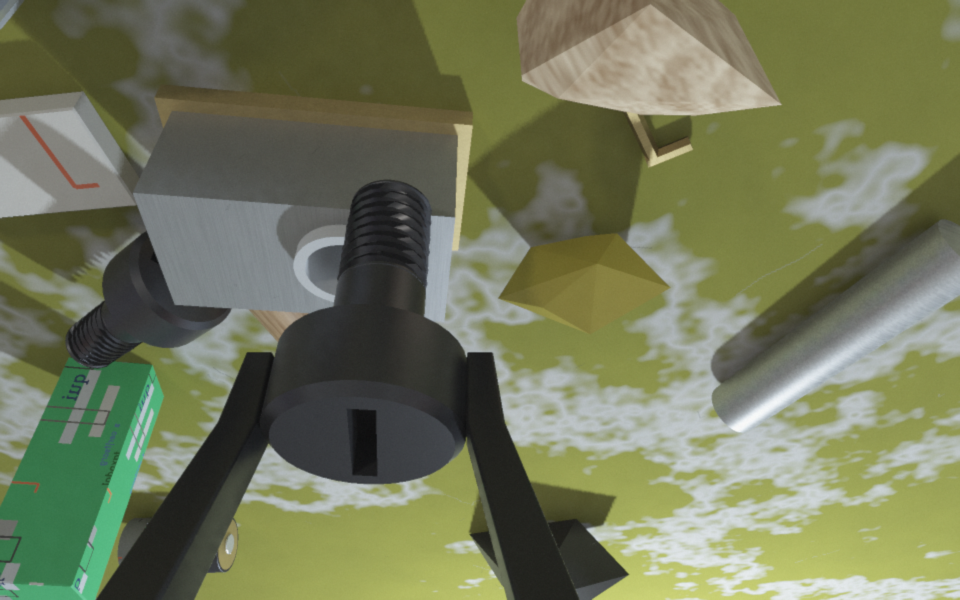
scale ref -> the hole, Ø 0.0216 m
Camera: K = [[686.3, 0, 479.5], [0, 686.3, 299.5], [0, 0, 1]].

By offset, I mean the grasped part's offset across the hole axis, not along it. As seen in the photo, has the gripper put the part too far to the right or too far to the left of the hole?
It has put it too far to the right.

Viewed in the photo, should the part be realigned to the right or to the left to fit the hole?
Left

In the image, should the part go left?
Yes

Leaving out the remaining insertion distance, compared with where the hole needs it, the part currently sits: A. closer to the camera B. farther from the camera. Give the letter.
A
